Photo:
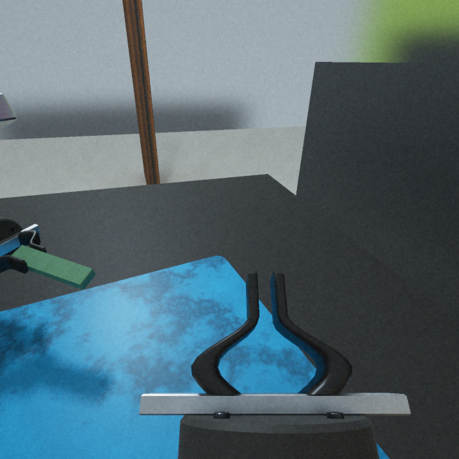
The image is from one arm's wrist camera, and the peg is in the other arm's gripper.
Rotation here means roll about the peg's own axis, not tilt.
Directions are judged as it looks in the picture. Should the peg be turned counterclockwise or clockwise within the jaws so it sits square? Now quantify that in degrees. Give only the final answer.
19° clockwise
